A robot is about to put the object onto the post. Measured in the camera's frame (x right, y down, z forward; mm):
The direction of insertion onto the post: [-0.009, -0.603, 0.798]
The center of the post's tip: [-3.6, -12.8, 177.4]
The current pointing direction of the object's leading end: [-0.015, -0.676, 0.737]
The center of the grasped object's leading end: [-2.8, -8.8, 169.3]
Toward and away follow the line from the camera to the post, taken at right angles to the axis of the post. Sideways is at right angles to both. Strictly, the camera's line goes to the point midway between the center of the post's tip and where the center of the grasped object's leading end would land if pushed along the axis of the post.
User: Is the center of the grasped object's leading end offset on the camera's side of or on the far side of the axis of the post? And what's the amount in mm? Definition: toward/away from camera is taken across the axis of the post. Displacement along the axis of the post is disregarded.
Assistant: camera's side, 1.7 mm
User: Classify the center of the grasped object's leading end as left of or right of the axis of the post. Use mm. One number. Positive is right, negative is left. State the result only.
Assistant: 0.7
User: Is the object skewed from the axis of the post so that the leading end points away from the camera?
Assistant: no
